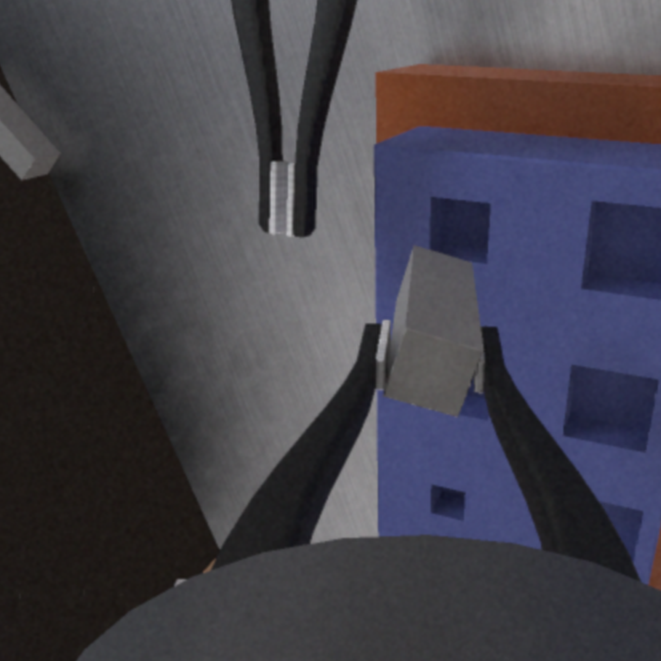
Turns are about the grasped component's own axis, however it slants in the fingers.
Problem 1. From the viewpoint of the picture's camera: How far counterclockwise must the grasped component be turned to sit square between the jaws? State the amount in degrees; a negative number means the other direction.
16
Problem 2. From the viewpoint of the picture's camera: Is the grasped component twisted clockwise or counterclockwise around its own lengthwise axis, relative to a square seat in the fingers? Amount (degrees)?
16° clockwise
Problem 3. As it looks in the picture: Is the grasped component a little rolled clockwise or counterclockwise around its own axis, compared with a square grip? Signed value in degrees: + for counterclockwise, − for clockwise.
-16
